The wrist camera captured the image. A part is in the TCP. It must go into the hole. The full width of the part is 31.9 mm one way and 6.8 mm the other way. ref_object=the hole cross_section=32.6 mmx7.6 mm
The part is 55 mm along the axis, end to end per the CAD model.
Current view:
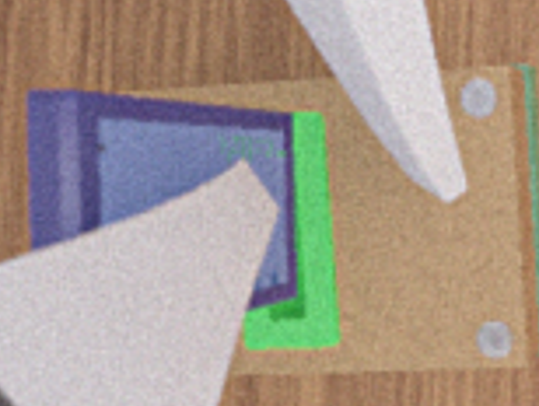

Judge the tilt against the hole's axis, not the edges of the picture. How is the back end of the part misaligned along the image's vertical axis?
Tilted up
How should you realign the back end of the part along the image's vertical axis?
Tilt it down
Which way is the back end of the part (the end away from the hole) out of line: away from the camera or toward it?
Away from the camera
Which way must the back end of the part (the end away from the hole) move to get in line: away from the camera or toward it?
Toward it
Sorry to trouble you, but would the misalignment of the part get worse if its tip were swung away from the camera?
No
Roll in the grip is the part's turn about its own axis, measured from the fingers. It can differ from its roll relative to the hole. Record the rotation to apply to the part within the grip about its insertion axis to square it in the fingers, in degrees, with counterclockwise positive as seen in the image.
+27.1°
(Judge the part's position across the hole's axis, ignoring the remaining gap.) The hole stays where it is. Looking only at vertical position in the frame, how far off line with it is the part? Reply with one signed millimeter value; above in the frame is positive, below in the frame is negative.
+4.6 mm
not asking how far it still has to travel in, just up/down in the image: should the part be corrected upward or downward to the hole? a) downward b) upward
a
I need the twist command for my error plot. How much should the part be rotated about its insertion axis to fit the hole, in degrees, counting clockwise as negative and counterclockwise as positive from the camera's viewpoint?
2.6°
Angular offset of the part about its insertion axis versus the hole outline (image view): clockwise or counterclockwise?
clockwise
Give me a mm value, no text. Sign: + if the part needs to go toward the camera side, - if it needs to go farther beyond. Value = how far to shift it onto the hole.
-5.5
